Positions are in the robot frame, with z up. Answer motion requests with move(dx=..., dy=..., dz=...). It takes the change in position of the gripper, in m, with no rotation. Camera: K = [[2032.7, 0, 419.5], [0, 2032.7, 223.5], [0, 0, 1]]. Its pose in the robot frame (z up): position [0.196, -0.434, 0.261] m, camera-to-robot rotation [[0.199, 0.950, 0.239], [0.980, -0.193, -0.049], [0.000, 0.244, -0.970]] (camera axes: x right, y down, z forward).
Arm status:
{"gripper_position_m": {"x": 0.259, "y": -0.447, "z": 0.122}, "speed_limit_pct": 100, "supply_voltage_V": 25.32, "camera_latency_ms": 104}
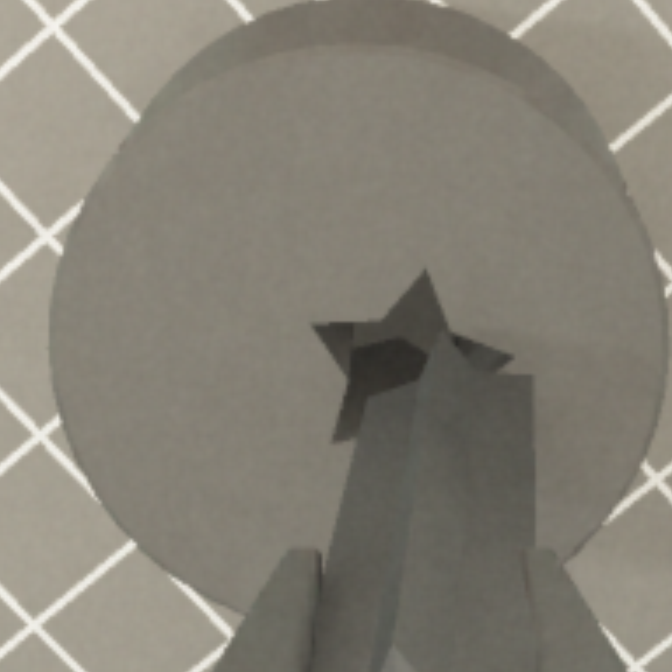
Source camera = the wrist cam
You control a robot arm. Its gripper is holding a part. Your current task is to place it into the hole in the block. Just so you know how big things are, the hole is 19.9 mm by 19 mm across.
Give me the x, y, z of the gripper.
{"x": 0.259, "y": -0.447, "z": 0.122}

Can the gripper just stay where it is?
move(dx=0.000, dy=0.000, dz=0.000)

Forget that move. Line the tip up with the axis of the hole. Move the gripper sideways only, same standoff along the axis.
move(dx=-0.004, dy=-0.004, dz=0.000)
